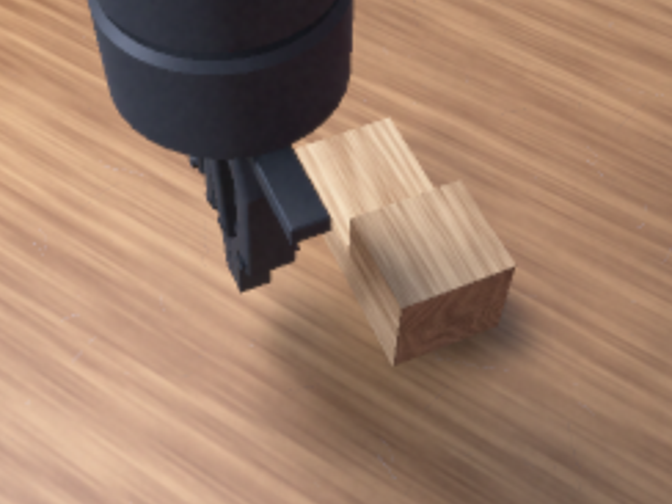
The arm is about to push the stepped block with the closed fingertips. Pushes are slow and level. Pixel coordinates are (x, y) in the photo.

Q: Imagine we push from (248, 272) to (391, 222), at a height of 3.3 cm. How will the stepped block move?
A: It slides along with almost no turn.
